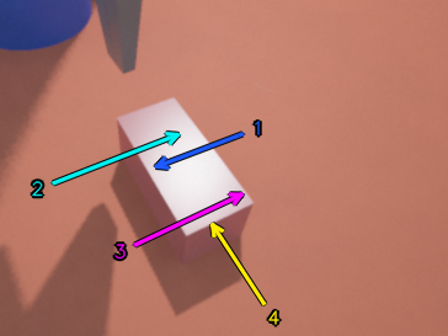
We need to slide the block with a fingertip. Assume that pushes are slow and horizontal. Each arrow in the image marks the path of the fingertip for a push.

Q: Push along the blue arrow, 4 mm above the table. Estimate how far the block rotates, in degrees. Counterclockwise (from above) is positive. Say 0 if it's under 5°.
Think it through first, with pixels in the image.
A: The push goes from (242, 134) to (156, 166).
In the image, it goes mostly left.
The center of mass is at (177, 175). Projected to the push's height, it's at (176, 186).
The push's line passes above the center of mass.
Pushing left, above the center of mass, turns it counterclockwise.
Answer: 25
